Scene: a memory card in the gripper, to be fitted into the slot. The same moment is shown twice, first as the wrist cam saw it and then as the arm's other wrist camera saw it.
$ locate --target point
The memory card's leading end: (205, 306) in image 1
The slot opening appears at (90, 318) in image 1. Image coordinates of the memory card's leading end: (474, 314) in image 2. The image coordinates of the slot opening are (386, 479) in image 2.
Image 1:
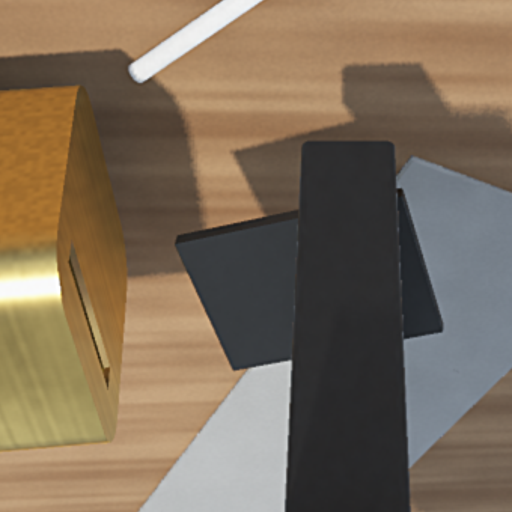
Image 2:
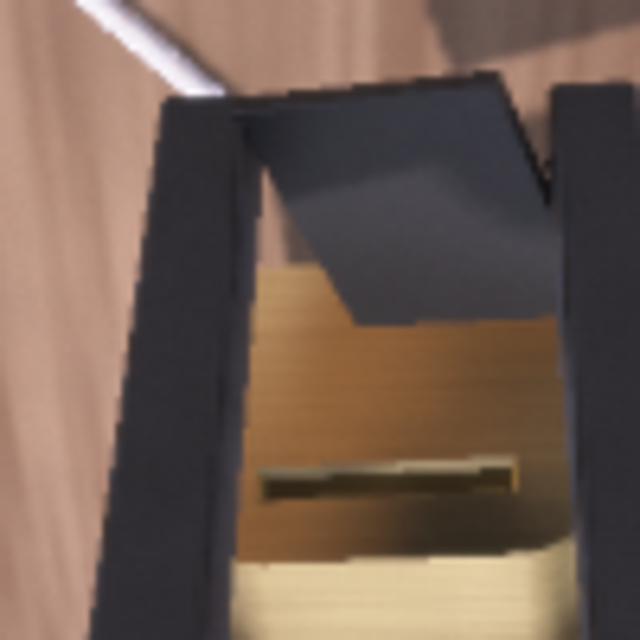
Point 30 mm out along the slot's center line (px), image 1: (321, 300)
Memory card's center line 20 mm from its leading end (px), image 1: (340, 279)
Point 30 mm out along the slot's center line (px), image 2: (358, 267)
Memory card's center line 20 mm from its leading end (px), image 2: (407, 182)
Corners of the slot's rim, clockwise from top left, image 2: (262, 473), (510, 463), (512, 485), (260, 495)
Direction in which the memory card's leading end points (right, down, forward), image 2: [0.32, 0.66, 0.68]
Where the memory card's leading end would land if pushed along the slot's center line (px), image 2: (480, 404)
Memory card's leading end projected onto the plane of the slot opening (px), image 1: (108, 313)

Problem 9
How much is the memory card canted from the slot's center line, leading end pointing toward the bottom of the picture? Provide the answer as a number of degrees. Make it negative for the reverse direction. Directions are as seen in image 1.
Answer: +6

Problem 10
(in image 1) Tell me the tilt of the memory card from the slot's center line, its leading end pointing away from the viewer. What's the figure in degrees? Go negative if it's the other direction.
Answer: +14

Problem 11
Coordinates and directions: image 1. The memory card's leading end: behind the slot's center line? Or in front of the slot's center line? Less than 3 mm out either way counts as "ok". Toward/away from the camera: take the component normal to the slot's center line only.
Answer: Behind

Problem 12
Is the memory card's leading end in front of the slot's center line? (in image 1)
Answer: No

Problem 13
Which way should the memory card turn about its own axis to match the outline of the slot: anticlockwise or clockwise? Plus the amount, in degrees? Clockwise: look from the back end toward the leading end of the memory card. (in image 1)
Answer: 11° anticlockwise

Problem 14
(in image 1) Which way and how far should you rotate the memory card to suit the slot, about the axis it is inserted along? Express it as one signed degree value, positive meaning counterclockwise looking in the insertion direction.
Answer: +11°

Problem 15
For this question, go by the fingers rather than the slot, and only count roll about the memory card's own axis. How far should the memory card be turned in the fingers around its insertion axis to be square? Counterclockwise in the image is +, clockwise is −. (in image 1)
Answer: 11°

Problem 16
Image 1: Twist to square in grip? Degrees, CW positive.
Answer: -11°
